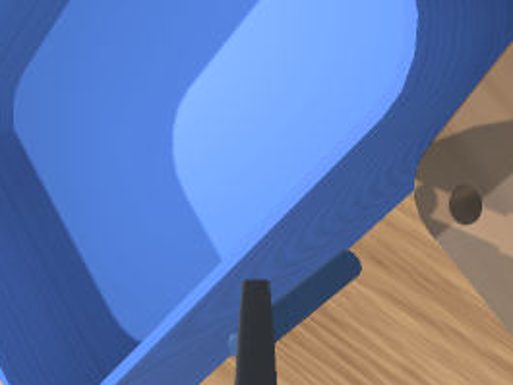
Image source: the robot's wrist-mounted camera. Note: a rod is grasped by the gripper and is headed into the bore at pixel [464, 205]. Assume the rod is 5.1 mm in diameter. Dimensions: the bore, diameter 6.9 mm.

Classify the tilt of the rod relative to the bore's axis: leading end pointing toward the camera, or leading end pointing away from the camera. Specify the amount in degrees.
away, 0.5 degrees
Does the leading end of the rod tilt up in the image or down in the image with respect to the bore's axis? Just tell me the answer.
up
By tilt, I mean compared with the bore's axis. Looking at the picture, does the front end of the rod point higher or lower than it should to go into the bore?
higher
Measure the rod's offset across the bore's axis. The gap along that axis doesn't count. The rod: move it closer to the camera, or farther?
Closer
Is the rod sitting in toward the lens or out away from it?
out
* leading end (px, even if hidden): (350, 262)
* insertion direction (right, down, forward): [0.69, -0.20, 0.69]
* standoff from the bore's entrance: 23 mm
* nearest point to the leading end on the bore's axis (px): (382, 222)
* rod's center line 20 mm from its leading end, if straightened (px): (267, 282)
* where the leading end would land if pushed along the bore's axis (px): (432, 242)
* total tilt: 16.7 degrees
